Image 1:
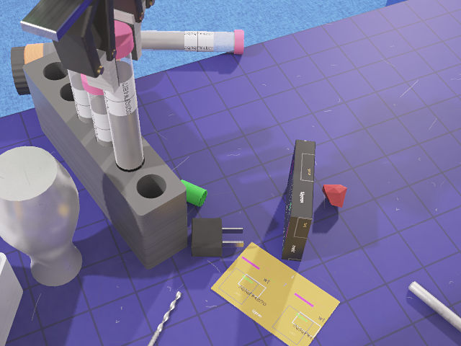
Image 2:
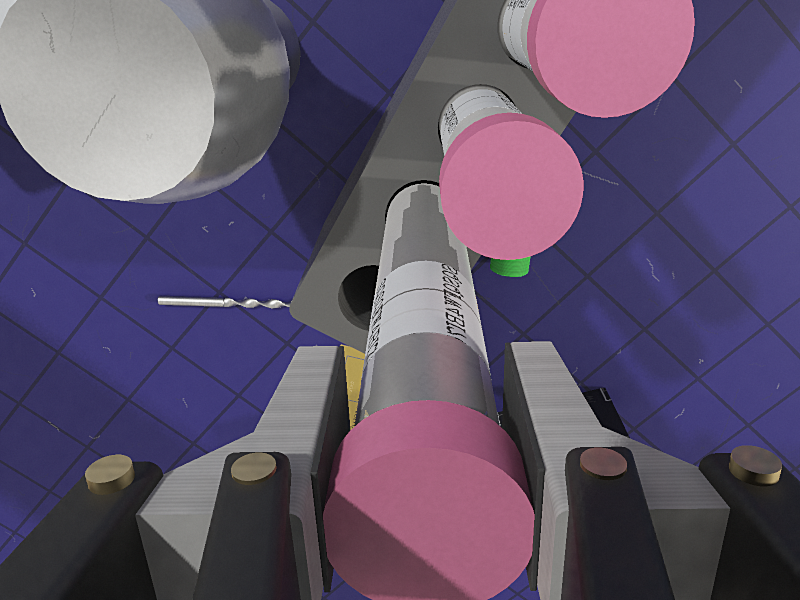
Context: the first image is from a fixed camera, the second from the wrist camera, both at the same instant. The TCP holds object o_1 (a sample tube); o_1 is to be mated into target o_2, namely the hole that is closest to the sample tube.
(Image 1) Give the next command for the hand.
It's lined up and straight, so slide it straight in.
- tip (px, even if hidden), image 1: (129, 159)
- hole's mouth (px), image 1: (130, 160)
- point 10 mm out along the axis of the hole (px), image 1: (128, 152)
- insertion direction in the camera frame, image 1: [-0.04, 0.60, 0.80]
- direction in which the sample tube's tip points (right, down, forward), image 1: [-0.04, 0.60, 0.80]
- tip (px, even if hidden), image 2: (423, 218)
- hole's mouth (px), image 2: (423, 217)
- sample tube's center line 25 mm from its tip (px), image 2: (424, 249)
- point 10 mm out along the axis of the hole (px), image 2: (423, 229)
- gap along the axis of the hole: 1.2 mm
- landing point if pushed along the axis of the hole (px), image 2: (423, 217)
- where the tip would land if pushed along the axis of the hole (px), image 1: (129, 160)

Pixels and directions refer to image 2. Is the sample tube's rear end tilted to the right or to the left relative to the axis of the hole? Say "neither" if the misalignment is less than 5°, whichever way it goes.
neither

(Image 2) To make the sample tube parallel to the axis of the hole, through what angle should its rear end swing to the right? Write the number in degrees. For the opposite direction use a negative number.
0
